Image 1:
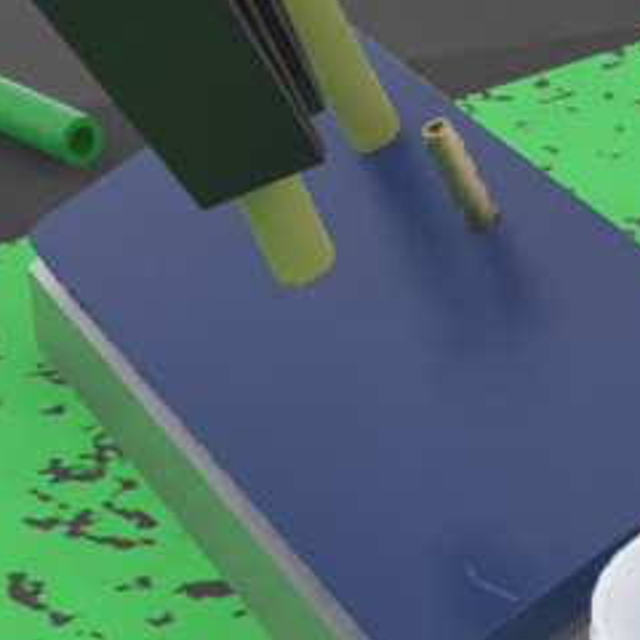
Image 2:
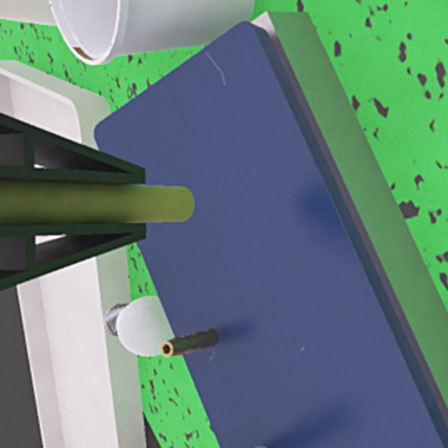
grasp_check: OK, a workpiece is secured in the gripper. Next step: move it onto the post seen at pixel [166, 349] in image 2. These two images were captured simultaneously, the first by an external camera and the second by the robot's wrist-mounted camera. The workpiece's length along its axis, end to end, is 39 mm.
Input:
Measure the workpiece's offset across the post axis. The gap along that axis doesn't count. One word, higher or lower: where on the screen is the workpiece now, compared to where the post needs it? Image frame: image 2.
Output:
higher
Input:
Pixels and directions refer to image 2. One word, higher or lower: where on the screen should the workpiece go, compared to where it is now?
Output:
lower
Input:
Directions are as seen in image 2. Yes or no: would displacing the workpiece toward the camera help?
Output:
No
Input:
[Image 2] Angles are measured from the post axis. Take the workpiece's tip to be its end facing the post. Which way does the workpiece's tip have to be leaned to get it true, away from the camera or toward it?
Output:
Away
